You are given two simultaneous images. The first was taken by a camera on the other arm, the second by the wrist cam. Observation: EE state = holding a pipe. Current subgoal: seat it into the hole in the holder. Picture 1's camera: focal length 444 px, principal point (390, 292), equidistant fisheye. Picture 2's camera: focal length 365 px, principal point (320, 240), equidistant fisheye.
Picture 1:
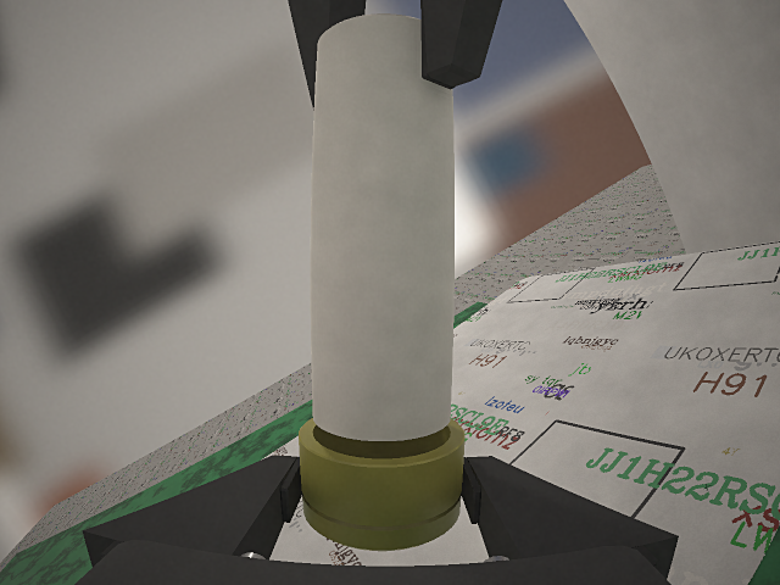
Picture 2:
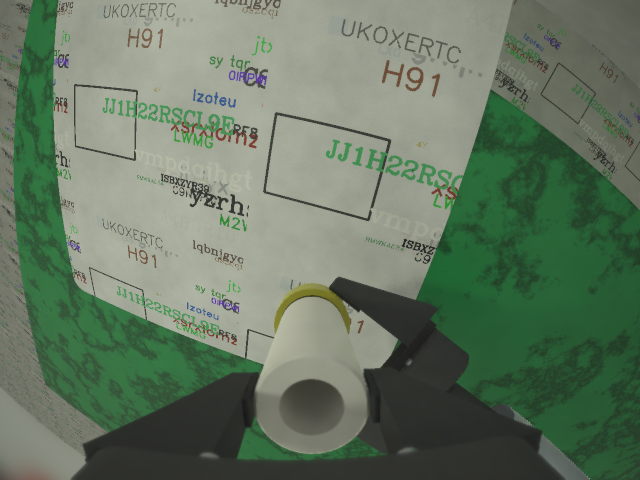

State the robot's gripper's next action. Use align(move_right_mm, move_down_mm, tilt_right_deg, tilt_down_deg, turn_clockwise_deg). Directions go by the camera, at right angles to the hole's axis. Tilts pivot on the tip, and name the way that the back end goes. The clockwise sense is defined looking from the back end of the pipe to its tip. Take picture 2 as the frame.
align(0.0, 0.0, 0, 0, 0)
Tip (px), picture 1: (381, 415)
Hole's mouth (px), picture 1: (381, 430)
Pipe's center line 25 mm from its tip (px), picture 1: (382, 318)
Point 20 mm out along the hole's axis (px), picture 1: (381, 355)
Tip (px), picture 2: (312, 327)
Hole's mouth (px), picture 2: (312, 326)
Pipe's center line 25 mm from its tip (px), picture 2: (311, 340)
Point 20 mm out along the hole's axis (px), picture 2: (312, 335)
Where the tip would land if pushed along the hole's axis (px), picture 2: (312, 326)
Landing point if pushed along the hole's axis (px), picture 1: (381, 430)
